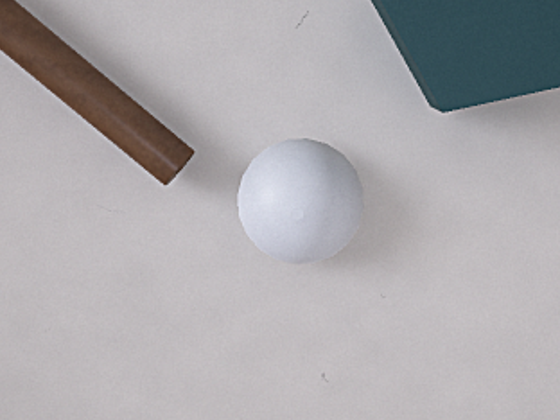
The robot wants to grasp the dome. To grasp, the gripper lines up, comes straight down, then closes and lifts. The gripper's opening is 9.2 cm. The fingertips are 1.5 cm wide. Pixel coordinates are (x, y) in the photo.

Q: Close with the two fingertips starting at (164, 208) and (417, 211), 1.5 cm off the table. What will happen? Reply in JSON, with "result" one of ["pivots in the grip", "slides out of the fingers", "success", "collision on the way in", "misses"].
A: {"result": "slides out of the fingers"}
